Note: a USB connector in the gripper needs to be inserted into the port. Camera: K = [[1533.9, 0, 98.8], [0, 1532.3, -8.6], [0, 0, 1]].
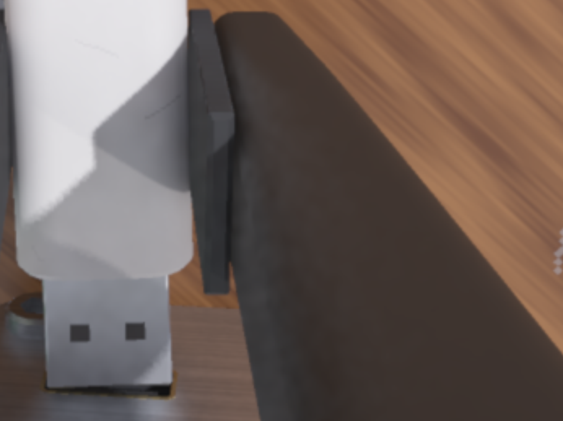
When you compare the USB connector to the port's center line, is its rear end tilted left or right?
left
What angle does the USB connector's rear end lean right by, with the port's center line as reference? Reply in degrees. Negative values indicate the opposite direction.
-2
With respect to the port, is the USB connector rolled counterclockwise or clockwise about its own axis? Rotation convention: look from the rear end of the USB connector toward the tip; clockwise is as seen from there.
counterclockwise
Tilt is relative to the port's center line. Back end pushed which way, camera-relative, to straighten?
Toward the camera.
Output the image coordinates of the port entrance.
(109, 380)
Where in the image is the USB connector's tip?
(109, 376)
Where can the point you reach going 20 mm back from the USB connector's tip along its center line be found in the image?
(102, 182)
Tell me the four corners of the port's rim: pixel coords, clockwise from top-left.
(50, 364), (173, 371), (170, 398), (43, 390)
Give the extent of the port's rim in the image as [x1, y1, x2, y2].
[43, 364, 173, 398]
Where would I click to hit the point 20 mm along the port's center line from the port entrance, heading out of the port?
(109, 193)
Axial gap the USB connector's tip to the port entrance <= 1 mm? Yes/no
yes
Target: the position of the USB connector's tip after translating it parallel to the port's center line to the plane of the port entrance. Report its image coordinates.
(109, 381)
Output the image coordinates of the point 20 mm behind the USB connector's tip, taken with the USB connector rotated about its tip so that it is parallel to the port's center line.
(110, 188)
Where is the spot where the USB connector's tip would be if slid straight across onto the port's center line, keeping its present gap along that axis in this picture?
(109, 376)
